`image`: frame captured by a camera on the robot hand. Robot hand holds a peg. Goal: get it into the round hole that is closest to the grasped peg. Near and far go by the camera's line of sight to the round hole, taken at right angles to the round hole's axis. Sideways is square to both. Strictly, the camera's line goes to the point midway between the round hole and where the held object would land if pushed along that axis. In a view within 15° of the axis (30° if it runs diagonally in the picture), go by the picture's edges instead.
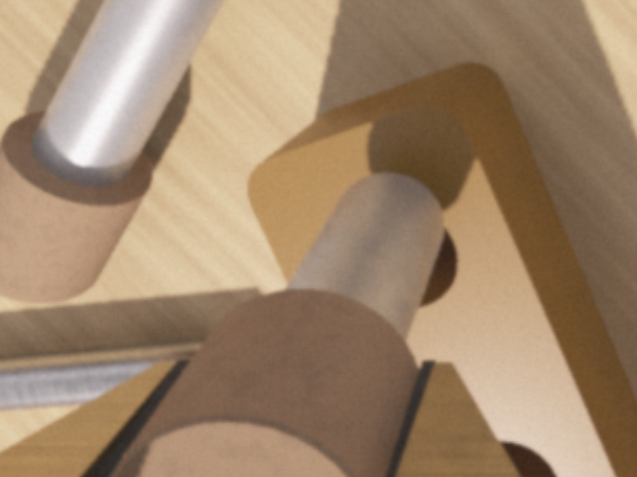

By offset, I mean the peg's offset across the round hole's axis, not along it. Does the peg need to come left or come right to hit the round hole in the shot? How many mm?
Right, 5.5 mm

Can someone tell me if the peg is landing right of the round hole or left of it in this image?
It's landing left of it.

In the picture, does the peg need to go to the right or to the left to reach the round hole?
It needs to go to the right.

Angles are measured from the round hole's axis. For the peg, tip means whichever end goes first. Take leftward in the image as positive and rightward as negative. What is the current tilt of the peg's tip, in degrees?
7°

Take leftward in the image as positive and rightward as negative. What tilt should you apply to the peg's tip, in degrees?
-7°

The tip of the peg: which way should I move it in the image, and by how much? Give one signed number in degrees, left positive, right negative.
-7°

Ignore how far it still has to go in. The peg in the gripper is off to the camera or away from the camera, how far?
To the camera, 7.6 mm.

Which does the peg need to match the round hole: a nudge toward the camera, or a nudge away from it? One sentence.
It needs a nudge away from the camera.

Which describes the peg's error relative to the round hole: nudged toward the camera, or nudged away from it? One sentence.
It's nudged toward the camera.
